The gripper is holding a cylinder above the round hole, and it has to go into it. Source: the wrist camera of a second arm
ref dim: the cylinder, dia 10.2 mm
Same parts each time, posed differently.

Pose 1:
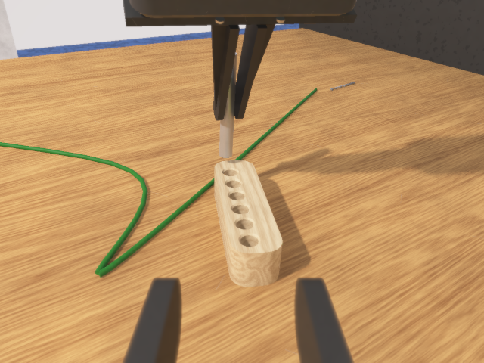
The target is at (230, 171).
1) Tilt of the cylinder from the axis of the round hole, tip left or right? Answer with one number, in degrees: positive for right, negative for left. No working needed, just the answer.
-1

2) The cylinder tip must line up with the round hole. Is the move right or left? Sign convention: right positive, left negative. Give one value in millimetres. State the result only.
4.0

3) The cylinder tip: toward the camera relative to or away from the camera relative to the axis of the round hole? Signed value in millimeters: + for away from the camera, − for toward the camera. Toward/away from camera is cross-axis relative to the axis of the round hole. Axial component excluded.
14.0
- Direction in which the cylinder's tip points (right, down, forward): [-0.05, 0.87, 0.49]

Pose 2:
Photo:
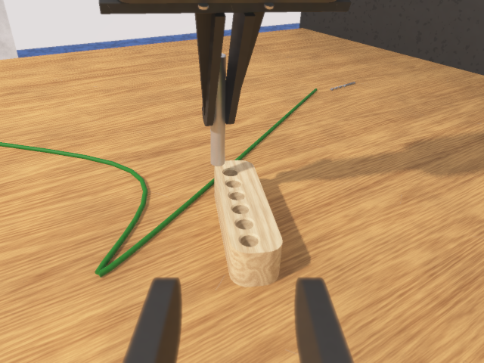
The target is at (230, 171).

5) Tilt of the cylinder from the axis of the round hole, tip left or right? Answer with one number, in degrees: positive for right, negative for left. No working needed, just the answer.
0

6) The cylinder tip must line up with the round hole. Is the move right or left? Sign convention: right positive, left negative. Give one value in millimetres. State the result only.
9.7

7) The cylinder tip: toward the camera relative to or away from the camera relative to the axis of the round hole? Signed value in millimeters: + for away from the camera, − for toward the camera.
-5.7
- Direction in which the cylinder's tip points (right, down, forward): [-0.03, 0.85, 0.53]

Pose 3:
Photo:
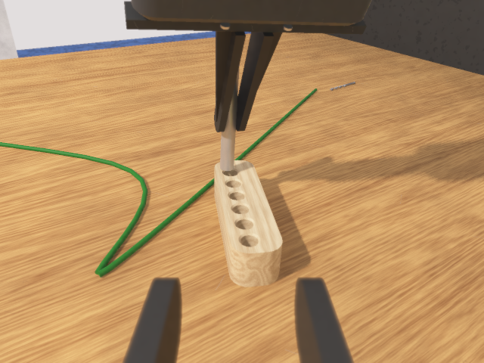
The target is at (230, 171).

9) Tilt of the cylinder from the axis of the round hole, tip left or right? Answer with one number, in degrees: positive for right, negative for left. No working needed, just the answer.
-2

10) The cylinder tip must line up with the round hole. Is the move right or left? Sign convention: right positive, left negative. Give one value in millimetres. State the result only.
3.0

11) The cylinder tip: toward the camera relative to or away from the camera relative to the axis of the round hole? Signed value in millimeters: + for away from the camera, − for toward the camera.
-0.8
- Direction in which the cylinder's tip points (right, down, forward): [-0.06, 0.87, 0.49]

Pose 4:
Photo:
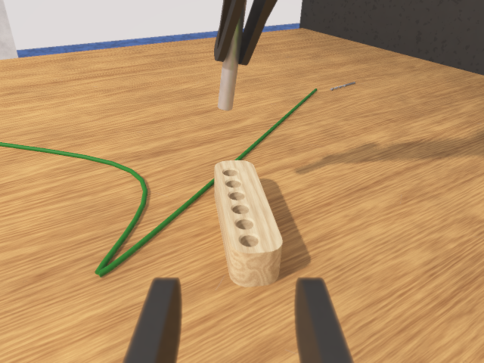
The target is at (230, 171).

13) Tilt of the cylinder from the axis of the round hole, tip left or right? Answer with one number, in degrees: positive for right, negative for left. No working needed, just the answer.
-6

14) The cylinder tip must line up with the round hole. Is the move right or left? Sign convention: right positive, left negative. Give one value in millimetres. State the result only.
4.9

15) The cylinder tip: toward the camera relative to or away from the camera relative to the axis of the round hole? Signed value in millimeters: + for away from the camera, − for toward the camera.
-1.5
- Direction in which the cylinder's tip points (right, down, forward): [-0.13, 0.86, 0.50]

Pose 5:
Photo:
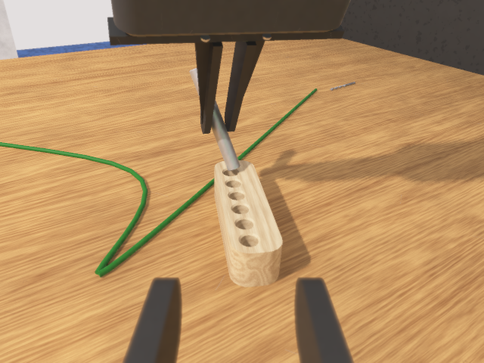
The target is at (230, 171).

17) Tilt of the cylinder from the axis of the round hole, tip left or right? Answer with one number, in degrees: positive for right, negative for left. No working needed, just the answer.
22

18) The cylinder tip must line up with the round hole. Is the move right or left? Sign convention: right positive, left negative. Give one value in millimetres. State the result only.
-2.7

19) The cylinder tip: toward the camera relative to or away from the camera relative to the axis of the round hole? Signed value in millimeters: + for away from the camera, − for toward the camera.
2.0
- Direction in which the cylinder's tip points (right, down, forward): [0.35, 0.89, 0.28]

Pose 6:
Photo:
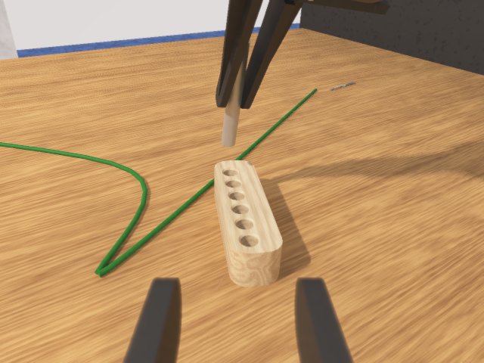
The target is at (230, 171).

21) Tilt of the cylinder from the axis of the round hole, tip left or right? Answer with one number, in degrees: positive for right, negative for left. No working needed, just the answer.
-5

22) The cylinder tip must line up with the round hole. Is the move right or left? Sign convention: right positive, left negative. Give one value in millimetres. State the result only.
2.3

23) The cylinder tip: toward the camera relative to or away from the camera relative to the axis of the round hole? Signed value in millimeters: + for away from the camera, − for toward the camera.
1.4
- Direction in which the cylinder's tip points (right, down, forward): [-0.12, 0.73, 0.67]

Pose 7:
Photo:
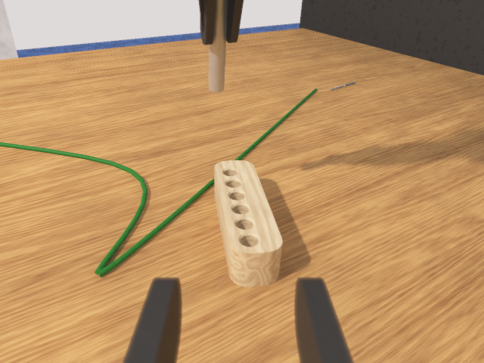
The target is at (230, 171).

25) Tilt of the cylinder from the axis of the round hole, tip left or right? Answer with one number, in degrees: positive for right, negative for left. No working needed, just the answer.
-2

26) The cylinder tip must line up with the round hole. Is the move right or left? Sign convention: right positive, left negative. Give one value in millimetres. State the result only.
10.7

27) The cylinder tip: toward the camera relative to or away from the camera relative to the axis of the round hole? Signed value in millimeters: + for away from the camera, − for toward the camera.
-2.6
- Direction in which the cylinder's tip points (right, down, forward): [-0.06, 0.74, 0.67]

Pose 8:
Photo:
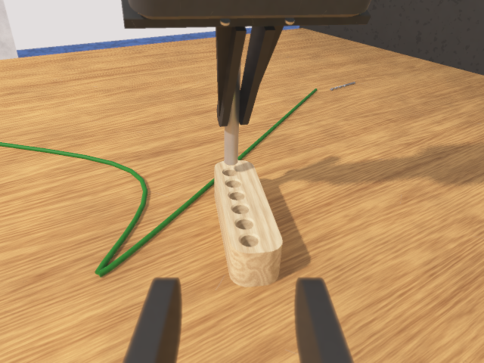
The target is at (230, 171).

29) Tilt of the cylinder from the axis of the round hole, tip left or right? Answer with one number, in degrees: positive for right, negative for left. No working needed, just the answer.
0

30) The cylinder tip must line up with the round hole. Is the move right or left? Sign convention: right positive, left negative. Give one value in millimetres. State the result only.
0.0

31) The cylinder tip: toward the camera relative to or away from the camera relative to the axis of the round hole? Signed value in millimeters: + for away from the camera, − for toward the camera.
0.0
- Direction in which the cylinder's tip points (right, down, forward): [-0.03, 0.85, 0.53]
